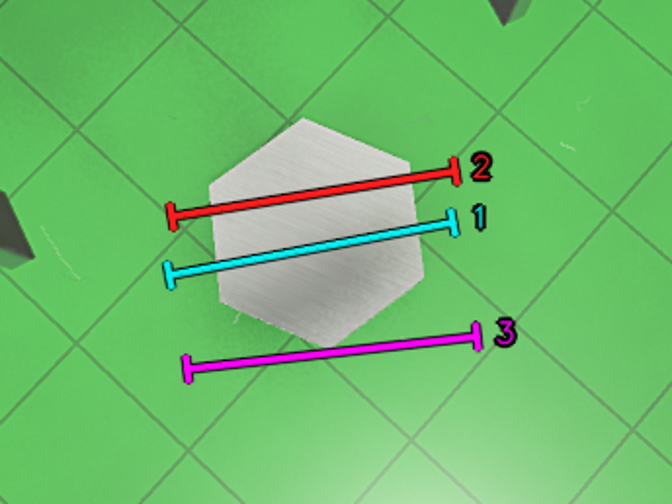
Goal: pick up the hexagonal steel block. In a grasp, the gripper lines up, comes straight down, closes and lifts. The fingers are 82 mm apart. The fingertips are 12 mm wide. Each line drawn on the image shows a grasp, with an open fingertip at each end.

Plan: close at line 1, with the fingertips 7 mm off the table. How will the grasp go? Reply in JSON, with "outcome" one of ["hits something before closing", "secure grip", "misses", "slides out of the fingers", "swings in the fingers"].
{"outcome": "secure grip"}
